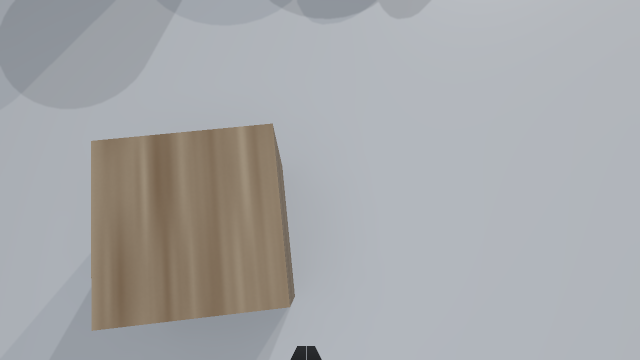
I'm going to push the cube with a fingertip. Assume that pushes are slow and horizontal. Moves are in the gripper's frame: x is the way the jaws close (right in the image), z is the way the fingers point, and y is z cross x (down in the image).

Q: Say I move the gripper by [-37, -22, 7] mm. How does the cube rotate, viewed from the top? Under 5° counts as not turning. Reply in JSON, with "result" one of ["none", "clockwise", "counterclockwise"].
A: {"result": "clockwise"}
